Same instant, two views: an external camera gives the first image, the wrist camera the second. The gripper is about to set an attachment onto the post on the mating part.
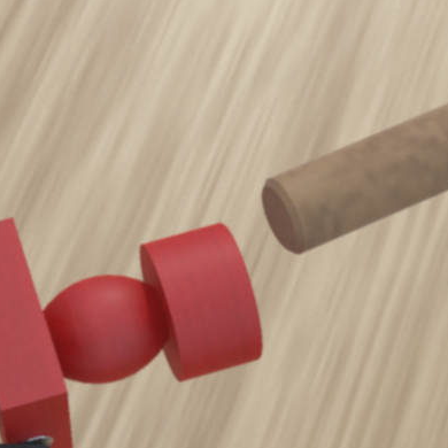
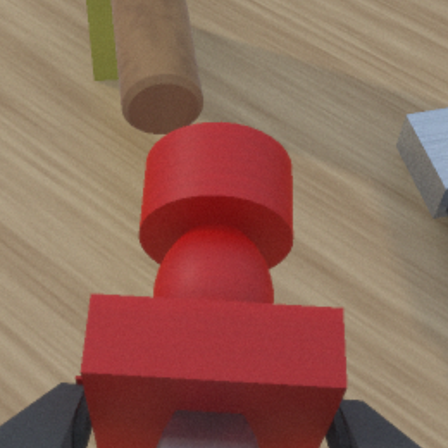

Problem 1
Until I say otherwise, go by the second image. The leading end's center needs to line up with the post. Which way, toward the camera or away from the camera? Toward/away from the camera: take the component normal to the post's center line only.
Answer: toward
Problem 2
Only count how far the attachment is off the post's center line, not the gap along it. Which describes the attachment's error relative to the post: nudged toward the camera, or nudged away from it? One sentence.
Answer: It's nudged away from the camera.
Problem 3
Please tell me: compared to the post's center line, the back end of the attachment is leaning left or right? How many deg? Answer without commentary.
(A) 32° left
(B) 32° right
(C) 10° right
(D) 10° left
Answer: D
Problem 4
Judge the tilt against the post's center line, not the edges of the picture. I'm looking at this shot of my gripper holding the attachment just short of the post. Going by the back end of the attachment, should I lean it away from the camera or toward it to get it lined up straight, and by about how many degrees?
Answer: Toward the camera, 2°
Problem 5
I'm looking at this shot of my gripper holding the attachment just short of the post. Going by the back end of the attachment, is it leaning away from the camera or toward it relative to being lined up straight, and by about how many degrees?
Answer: Away from the camera, 2°
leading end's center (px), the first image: [240, 290]
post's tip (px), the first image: [278, 218]
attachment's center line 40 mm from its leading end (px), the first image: [19, 352]
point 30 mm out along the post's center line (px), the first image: [125, 283]
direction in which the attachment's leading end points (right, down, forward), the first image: [0.96, -0.27, 0.09]
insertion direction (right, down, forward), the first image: [0.90, -0.38, 0.21]
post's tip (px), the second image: [163, 109]
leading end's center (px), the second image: [218, 169]
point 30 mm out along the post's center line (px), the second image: [182, 248]
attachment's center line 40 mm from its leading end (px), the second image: [209, 387]
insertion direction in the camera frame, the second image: [-0.11, -0.81, 0.57]
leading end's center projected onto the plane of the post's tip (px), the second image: [209, 119]
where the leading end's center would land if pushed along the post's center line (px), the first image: [298, 265]
